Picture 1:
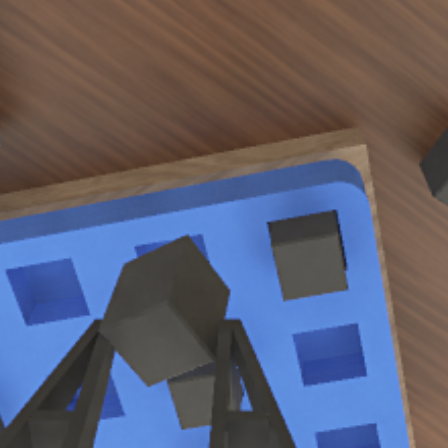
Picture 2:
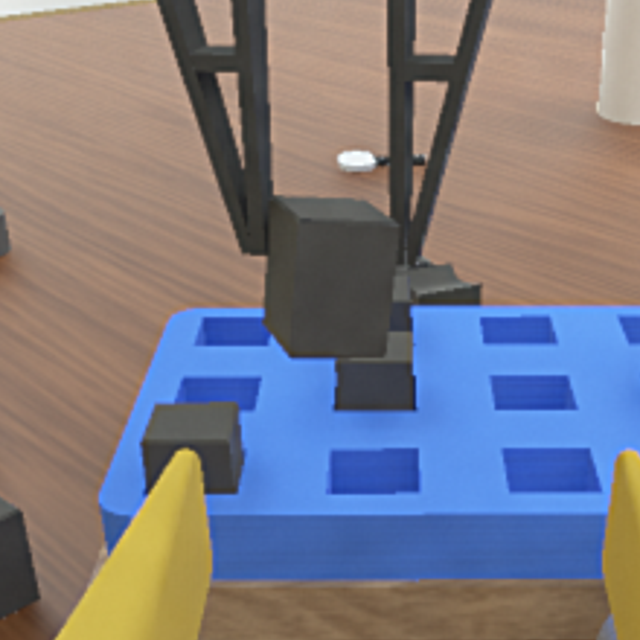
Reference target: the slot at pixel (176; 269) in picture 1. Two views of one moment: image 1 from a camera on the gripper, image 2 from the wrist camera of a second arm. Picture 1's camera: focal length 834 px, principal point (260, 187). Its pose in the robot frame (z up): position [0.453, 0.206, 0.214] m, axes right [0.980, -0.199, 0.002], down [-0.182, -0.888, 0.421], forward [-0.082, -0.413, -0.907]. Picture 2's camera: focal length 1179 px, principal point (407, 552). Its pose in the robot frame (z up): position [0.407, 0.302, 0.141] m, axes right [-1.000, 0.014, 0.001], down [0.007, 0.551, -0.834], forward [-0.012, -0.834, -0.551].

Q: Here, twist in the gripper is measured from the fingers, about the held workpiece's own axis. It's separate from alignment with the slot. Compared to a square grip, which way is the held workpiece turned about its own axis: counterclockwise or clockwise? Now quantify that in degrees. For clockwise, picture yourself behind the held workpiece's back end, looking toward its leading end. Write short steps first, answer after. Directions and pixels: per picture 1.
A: Across its leading end, its midline runs from (157, 249) to (197, 300)
Square in the fingers, that would run from (175, 246) to (179, 303)
So it's rolled about 31° counterclockwise
Answer: counterclockwise, 31 deg
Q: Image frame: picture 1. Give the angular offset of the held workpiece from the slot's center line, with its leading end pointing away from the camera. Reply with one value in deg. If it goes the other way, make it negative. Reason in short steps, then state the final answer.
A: If it were straight, the held workpiece would be seen about 31° from end-on
It's seen about 39° from end-on
Its back end leans 39 - 31 = 8° farther from the camera, so its leading end points closer to the camera
Answer: -8
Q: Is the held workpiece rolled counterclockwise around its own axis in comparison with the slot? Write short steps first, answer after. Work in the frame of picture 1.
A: Across its leading end, its midline runs from (157, 249) to (197, 300)
Matched to the slot, that would run from (168, 246) to (186, 303)
So it's rolled about 20° counterclockwise
Answer: yes
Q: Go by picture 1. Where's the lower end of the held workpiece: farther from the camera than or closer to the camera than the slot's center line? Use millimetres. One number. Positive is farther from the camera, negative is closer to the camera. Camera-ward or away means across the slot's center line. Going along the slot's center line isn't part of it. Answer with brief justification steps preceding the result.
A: Picture 1: leading end at (177, 275), slot at (176, 269)
Picture 2: leading end at (322, 343), slot at (373, 470)
Let g be the gap along the axis, d the offset away from picture 1's camera, and s the offset to the right in picture 1
s ≈ 0.5 mm
In picture 1 it looks 1.1 mm out along the axis: 0.52 g + 0.86 d = 1.1
In picture 2 it looks 21.3 mm out along the axis: 0.87 g + 0.45 d + 0.19 s = 21.3
Solving: g = 34.5 mm, d = -19.6 mm
Answer: -19.6
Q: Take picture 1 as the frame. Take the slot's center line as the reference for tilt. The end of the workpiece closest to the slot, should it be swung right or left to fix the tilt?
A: It should be swung left.
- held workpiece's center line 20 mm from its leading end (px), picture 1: (159, 339)
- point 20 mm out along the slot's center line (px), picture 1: (168, 313)
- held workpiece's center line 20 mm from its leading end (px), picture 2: (333, 221)
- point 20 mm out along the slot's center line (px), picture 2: (372, 376)
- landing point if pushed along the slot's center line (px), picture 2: (329, 518)
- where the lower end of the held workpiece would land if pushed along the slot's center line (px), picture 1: (189, 204)
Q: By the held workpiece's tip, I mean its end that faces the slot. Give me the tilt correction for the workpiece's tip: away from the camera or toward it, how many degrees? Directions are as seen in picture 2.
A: Away from the camera, 5°
